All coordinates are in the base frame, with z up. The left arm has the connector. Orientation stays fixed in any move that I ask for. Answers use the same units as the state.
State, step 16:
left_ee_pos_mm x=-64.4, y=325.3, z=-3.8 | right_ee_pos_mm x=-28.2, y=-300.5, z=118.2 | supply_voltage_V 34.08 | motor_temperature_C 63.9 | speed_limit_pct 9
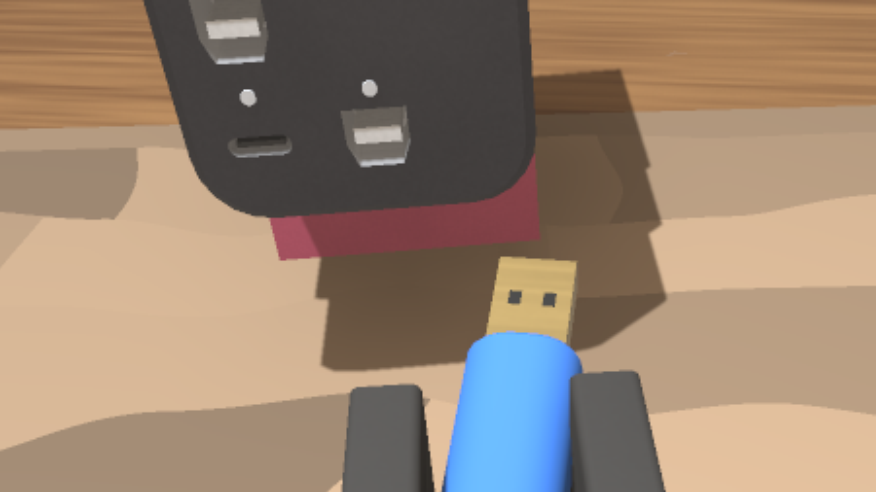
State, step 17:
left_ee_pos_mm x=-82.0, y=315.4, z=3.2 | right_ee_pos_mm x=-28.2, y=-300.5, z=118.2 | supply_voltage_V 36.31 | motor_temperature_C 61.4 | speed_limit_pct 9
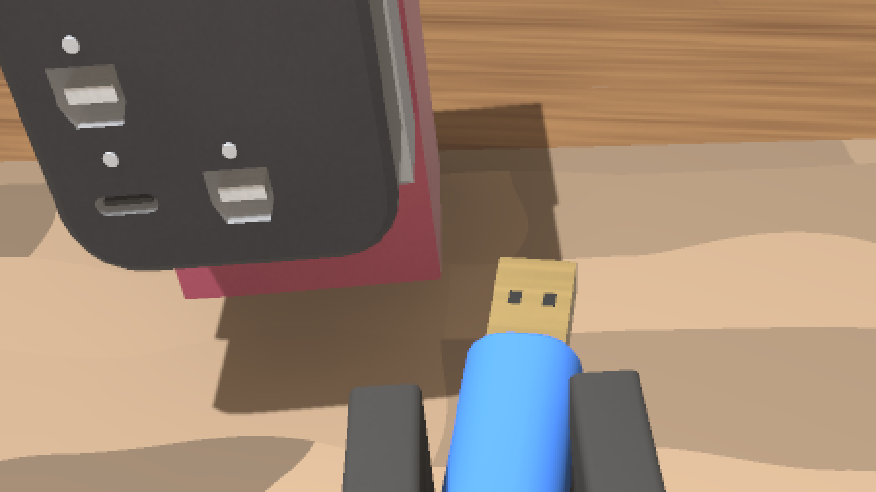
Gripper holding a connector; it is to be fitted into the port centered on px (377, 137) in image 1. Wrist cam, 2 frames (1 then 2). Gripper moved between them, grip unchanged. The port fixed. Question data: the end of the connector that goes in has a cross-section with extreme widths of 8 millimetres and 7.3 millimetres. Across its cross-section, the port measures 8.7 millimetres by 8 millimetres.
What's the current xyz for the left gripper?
x=-82.0, y=315.4, z=3.2

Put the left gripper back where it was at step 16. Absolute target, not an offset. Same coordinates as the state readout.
x=-64.4, y=325.3, z=-3.8
